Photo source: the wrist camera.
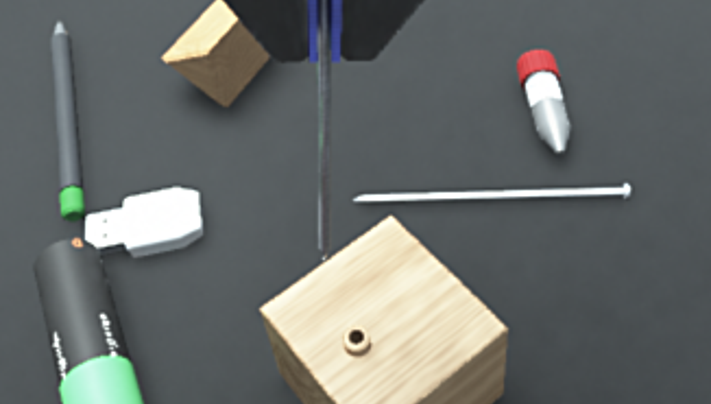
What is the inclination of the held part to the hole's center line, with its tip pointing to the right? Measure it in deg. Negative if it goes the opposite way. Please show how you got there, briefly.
Tip at [325, 258]
50 mm back along its center line: [323, 41]
If it were straight, that would be at [289, 73]
The difference has a component of 39.6 px to the right
At about 6.52 px/mm, that's 39.6 / 6.52 = 6.1 mm
Its tail end leans asin(6.1 / 50) = 7° that way, so its tip points to the left
Final answer: -7

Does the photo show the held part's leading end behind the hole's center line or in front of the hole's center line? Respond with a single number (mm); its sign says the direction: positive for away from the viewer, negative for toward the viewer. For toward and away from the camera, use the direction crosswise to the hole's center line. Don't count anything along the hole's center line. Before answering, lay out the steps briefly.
Tip at [325, 258], hole at [356, 336]
Gap along the axis ≈ 35.8 mm
Pushed straight in, it lands at [342, 349]
Its miss has a component of 10.3 px toward the viewer
Scale that way ≈ 4.23 px/mm
Offset = 10.3 / 4.23 = 2.4 mm
Final answer: -2.4

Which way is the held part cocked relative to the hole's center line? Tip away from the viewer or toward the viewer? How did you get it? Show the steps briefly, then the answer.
Tip at [325, 258]
50 mm back along its center line: [323, 41]
If it were straight, that would be at [289, 73]
The difference has a component of 29.9 px away from the viewer
At about 4.5 px/mm, that's 29.9 / 4.5 = 6.6 mm
Its tail end leans asin(6.6 / 50) = 8° that way, so its tip points toward the viewer
Final answer: toward

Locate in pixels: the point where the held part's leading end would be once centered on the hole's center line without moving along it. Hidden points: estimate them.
[340, 244]
